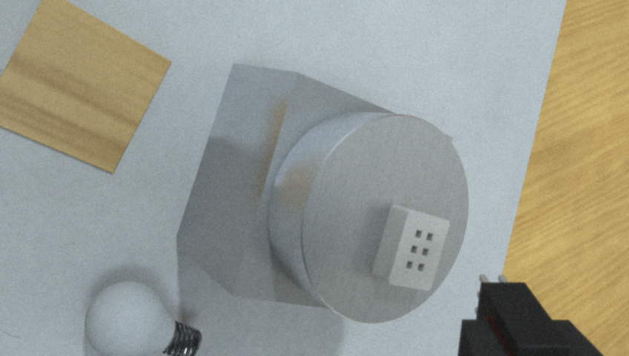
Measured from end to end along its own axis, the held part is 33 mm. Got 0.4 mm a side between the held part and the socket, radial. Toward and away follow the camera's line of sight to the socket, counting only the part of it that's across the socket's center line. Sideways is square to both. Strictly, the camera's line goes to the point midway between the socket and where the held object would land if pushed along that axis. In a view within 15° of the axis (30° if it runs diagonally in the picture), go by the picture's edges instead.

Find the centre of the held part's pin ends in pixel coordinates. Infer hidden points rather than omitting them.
(489, 293)

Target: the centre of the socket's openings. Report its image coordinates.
(420, 251)

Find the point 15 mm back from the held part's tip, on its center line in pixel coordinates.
(508, 326)

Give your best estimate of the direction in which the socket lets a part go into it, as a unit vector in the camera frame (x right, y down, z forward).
[-0.52, -0.15, 0.84]

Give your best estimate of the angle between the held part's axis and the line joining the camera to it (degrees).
36

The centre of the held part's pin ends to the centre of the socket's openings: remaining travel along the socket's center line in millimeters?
28.0 mm

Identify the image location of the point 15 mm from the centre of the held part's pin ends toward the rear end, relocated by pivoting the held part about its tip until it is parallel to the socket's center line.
(537, 313)

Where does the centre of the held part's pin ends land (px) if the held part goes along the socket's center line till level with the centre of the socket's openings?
(419, 264)

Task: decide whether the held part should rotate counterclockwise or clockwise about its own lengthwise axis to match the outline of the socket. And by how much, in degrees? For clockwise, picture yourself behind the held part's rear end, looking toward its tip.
21° clockwise

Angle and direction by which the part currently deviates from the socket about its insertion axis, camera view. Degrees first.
21° counterclockwise

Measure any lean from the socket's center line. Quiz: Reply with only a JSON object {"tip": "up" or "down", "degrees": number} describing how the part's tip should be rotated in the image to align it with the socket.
{"tip": "down", "degrees": 22}

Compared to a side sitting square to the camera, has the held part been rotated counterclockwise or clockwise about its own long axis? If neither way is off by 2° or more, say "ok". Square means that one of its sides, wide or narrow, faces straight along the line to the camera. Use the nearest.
Clockwise

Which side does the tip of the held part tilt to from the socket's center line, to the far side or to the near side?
Far side

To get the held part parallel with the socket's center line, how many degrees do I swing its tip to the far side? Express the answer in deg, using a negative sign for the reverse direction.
-24
